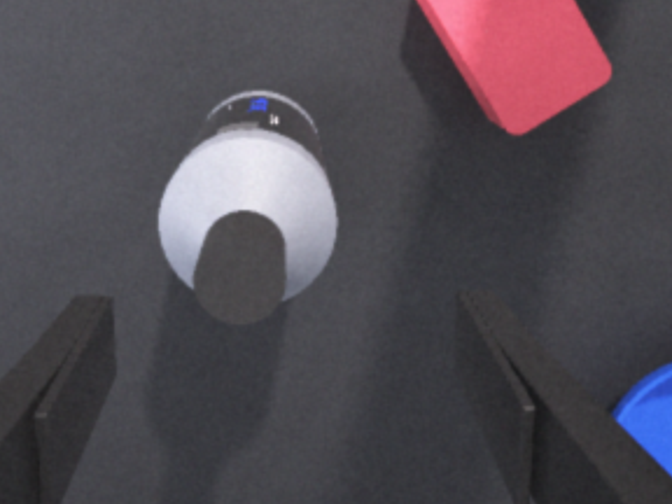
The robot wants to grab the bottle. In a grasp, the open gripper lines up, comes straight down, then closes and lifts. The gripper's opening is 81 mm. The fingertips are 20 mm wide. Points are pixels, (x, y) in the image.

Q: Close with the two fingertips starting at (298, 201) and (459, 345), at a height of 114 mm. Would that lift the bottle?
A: No.
